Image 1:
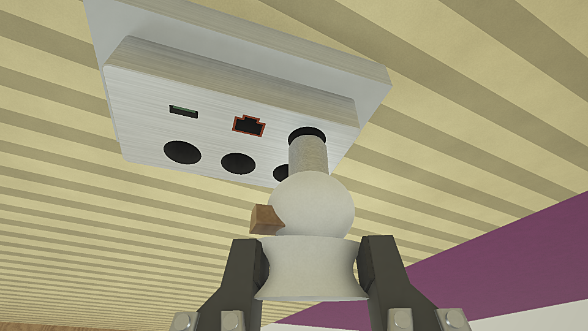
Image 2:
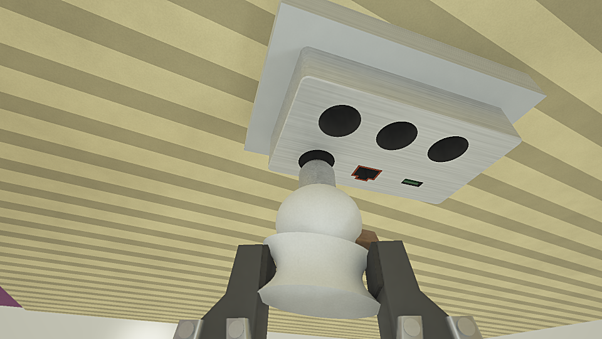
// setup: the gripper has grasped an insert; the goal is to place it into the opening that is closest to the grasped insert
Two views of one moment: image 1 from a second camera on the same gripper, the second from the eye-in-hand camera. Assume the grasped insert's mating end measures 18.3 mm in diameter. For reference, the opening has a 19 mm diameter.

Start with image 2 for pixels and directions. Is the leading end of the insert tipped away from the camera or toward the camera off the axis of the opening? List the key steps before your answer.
If it were straight, the insert would be seen about 52° from end-on
It's seen about 42° from end-on
Its tail end leans 52 - 42 = 10° toward the camera, so its leading end points away from the camera
So: away
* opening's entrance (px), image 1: (306, 140)
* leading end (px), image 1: (307, 143)
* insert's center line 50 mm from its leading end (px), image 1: (312, 249)
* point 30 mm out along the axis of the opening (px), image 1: (308, 191)
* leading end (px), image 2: (316, 170)
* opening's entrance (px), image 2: (316, 162)
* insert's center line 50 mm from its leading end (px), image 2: (319, 257)
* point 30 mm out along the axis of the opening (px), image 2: (318, 212)
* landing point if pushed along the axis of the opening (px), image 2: (316, 164)
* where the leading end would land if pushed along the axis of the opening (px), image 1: (307, 137)
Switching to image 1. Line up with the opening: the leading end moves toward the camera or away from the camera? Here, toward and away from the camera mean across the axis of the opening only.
away
